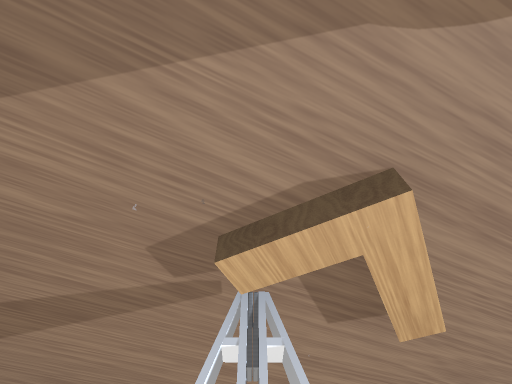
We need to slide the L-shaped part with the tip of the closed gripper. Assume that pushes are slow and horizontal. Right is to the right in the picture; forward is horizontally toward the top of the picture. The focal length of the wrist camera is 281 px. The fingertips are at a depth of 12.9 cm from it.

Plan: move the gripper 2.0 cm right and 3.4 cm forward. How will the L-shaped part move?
It slides, and turns clockwise by about 20° (seen from above).

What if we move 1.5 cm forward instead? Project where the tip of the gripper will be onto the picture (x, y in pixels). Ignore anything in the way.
(253, 276)

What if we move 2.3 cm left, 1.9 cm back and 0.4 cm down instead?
(207, 314)

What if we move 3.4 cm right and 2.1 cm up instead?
(338, 344)
